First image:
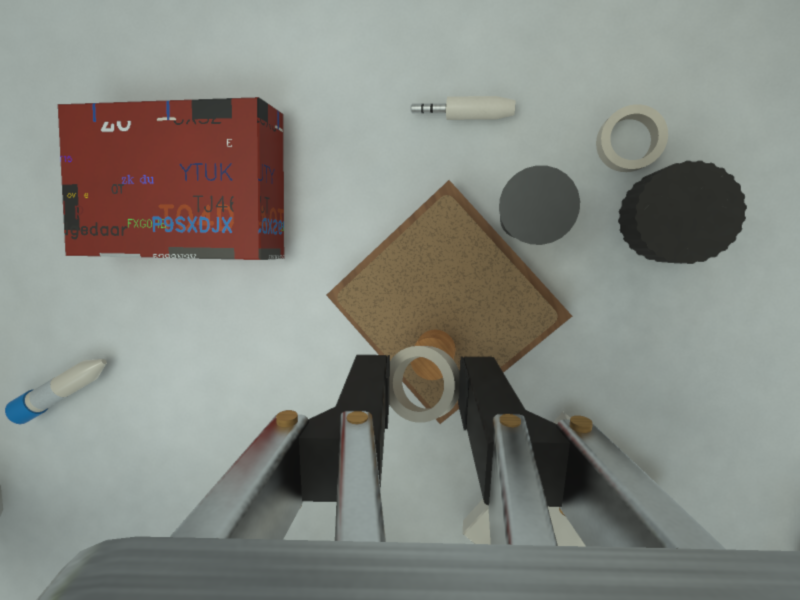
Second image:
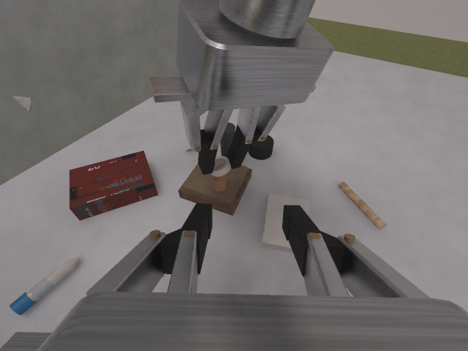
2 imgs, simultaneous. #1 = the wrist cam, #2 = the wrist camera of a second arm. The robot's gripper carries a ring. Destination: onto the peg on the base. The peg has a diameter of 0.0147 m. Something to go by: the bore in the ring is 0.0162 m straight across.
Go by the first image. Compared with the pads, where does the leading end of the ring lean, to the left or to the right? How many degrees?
22° right

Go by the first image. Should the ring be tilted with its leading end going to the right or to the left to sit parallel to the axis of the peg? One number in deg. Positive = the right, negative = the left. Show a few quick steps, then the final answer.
Leading end at [426, 382]
10 mm back along its center line: [415, 384]
If it were straight, that would be at [423, 391]
The difference has a component of 7.8 px to the left
At about 3.42 px/mm, that's 7.8 / 3.42 = 2.3 mm
Its tail end leans asin(2.3 / 10) = 13° that way, so its leading end points to the right
Answer: -13

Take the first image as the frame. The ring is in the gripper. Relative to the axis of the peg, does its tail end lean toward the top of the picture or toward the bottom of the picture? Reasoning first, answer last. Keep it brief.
Leading end at [426, 382]
10 mm back along its center line: [415, 384]
If it were straight, that would be at [423, 391]
The difference has a component of 6.3 px toward the top of the picture
At about 3.35 px/mm, that's 6.3 / 3.35 = 1.9 mm
Its tail end leans asin(1.9 / 10) = 11° that way, so its leading end points toward the bottom of the picture
Answer: up

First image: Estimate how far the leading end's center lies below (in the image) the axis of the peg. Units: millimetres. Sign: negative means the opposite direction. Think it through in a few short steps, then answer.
Leading end at [426, 382], peg at [431, 359]
Gap along the axis ≈ 14.7 mm
Pushed straight on, it lands at [431, 370]
Its miss has a component of 11.3 px toward the bottom of the picture
Scale that way ≈ 2.88 px/mm
Offset = 11.3 / 2.88 = 3.9 mm
Answer: 3.9
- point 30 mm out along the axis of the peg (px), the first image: [421, 383]
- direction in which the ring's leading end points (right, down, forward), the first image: [0.38, 0.10, 0.92]
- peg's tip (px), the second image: [219, 176]
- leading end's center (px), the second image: [220, 169]
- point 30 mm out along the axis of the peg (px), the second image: [218, 155]
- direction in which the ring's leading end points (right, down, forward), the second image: [0.27, 0.71, 0.66]
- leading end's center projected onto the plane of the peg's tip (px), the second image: [220, 178]

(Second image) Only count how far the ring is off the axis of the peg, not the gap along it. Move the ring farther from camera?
Yes

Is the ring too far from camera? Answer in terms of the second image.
No
